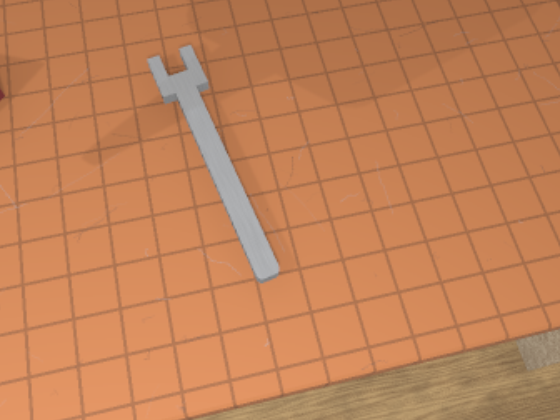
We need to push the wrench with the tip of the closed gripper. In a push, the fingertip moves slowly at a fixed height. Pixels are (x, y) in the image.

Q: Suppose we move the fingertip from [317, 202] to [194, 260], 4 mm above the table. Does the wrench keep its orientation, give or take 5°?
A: No
